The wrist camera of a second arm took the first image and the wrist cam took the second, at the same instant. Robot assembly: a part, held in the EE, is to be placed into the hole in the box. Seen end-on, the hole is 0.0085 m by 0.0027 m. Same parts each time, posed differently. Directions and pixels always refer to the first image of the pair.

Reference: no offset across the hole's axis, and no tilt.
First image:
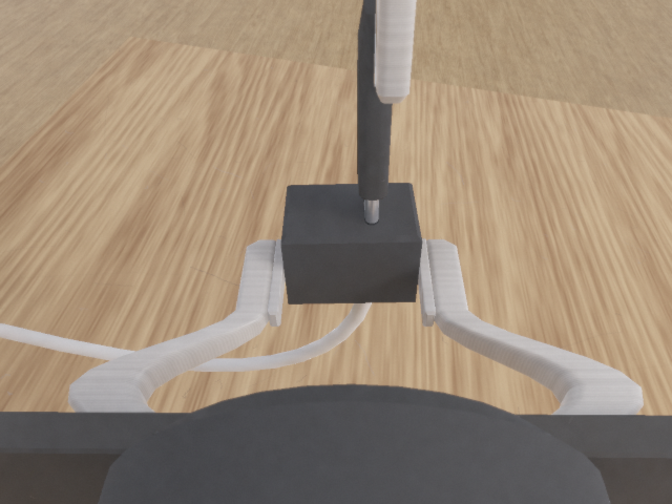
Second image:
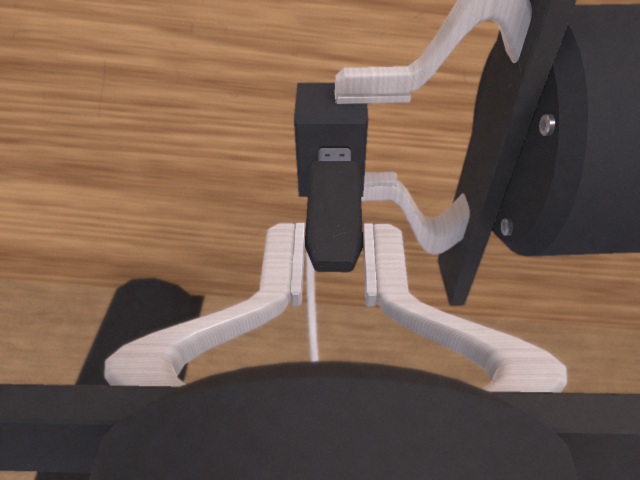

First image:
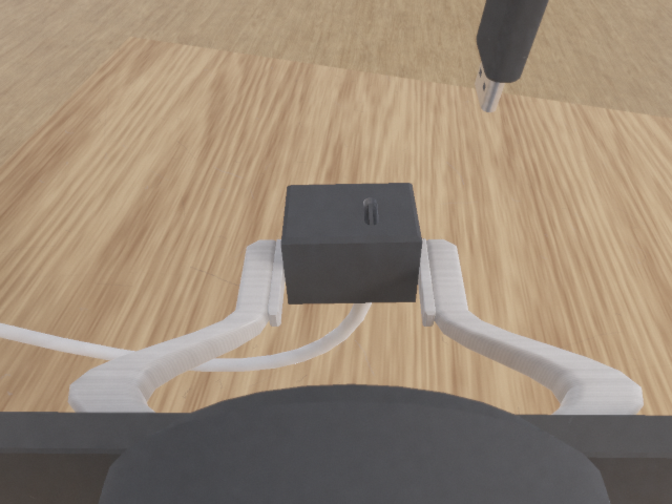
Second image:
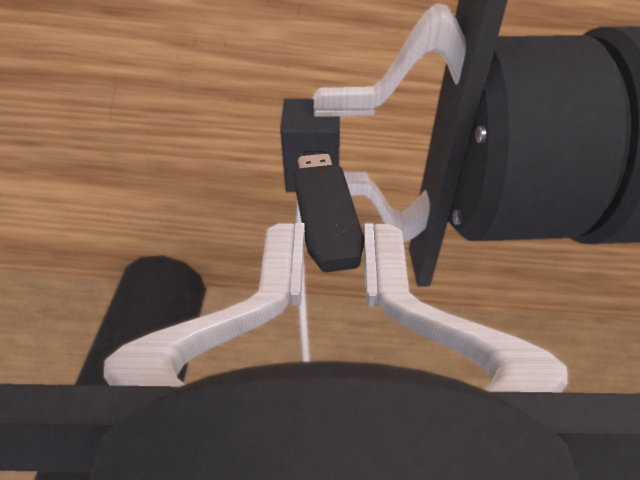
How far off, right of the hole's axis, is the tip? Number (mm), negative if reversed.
18

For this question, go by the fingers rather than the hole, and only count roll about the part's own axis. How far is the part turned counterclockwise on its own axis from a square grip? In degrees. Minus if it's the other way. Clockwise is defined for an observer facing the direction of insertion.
0

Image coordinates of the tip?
(484, 97)

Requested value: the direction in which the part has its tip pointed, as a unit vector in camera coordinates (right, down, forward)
[-0.04, 0.60, 0.80]

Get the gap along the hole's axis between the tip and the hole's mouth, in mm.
24 mm

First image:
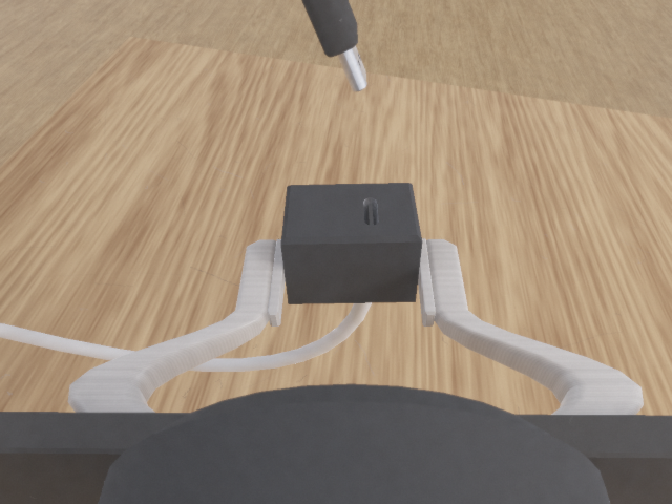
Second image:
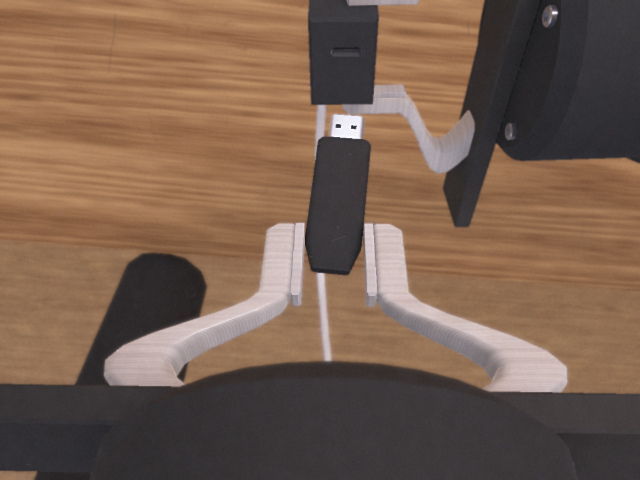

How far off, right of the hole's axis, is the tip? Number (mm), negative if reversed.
-2

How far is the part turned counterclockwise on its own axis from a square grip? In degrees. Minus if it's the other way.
1

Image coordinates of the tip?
(359, 82)

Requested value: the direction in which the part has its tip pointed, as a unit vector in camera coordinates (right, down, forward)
[0.40, 0.74, 0.55]

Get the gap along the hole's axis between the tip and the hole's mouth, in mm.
27 mm

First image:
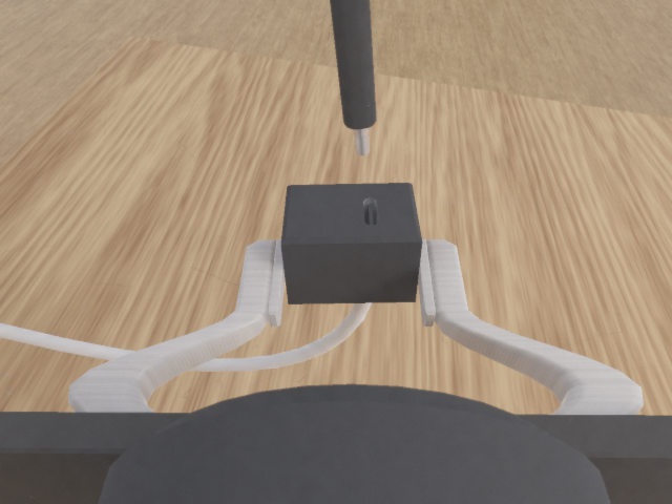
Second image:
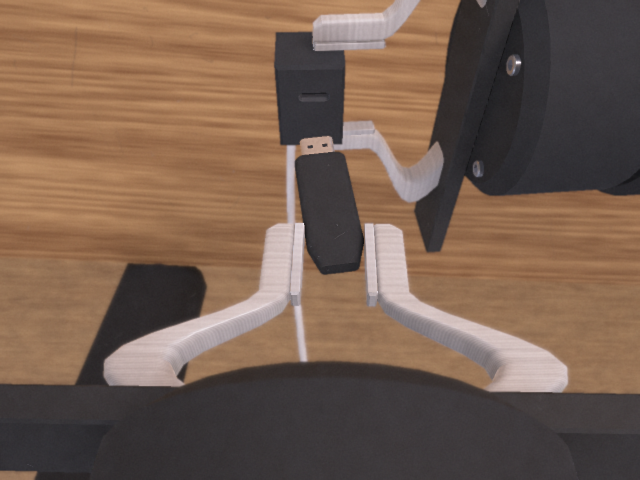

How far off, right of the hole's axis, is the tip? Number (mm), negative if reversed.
-2

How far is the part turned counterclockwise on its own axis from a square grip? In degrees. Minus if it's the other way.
0

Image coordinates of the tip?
(361, 141)

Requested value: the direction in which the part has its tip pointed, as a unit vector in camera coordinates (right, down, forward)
[0.10, 0.65, 0.75]

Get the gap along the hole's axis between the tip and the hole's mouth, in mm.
16 mm

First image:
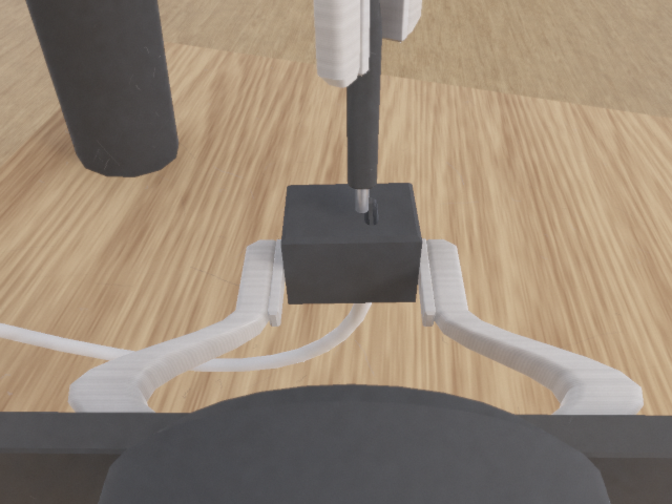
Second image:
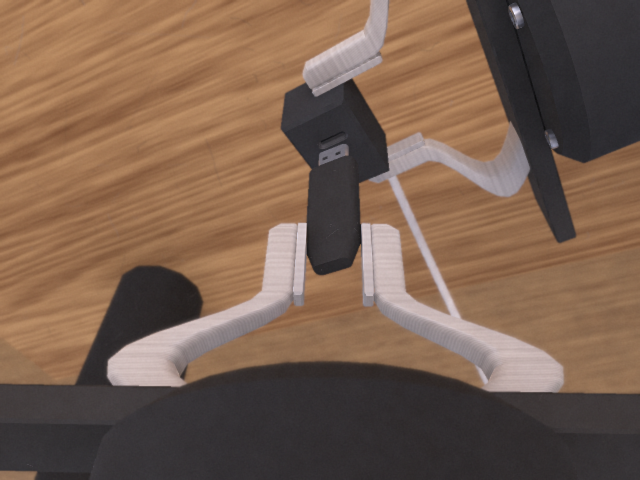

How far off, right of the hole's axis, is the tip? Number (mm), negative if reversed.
-2

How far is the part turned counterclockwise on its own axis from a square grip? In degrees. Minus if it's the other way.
26

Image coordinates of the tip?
(362, 200)

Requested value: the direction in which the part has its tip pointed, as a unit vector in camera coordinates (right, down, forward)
[0.02, 0.73, 0.68]

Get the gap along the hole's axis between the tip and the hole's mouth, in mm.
2 mm

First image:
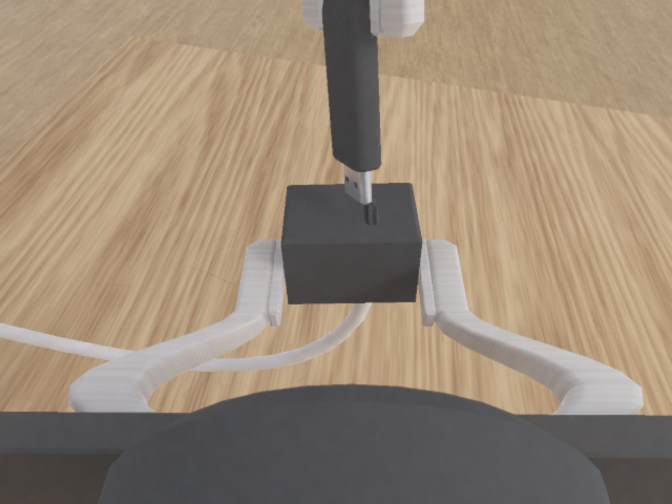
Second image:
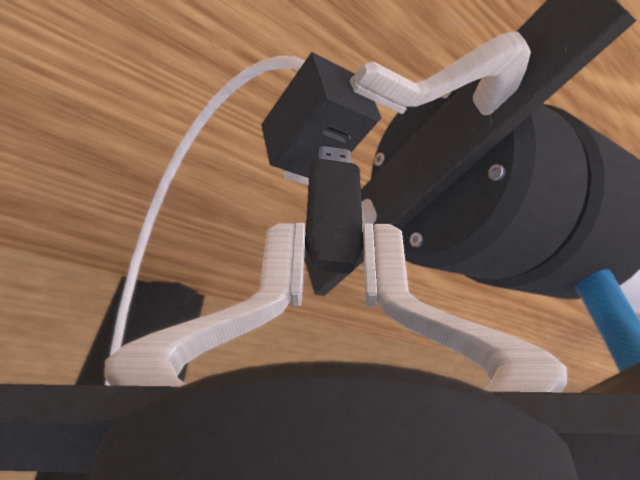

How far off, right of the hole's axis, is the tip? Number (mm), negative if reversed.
-2

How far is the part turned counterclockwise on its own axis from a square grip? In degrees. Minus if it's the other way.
-10

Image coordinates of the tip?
(358, 196)

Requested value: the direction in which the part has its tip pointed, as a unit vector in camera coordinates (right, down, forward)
[0.07, 0.88, 0.48]

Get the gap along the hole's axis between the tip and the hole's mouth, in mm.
4 mm
